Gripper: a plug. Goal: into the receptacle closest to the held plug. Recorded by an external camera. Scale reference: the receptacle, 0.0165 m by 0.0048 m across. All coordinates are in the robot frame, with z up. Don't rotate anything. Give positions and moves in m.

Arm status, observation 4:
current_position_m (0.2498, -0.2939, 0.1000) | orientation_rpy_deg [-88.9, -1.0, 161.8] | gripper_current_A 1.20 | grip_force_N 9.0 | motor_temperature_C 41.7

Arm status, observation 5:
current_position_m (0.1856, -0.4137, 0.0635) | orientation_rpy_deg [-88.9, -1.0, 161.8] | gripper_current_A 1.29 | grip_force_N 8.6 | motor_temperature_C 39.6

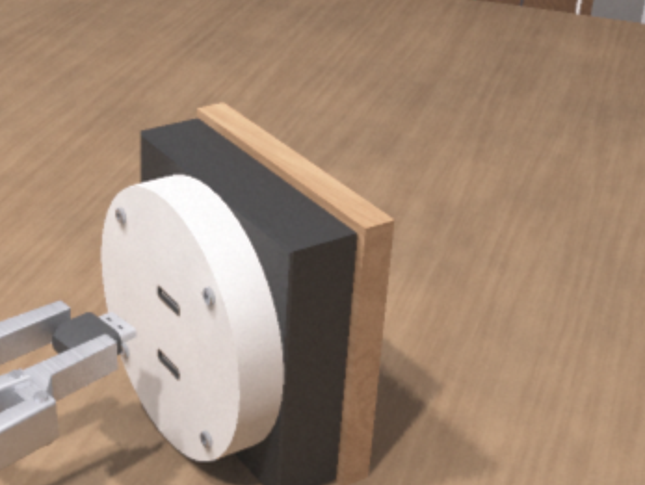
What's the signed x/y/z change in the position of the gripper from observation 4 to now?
(-0.0642, -0.1198, -0.0365)
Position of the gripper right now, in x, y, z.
(0.1856, -0.4137, 0.0635)
